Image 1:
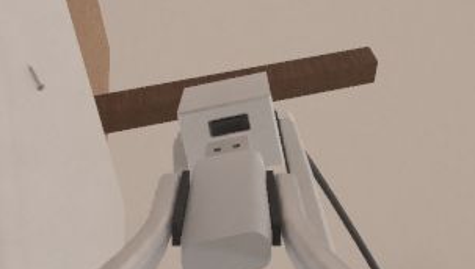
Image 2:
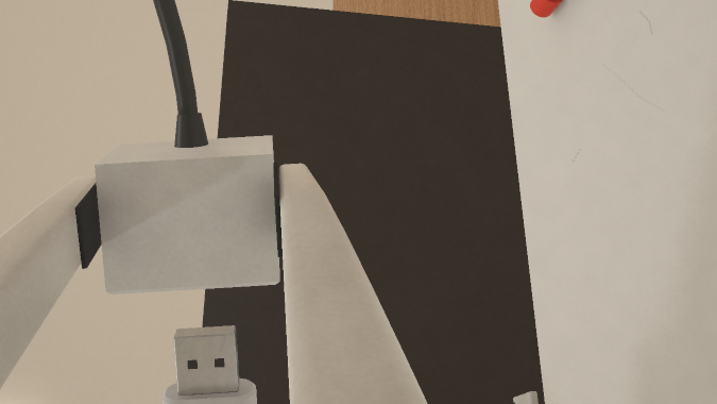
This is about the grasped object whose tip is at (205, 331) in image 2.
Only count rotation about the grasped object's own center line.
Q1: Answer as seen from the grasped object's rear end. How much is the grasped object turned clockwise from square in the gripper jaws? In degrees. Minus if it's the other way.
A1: -11.6
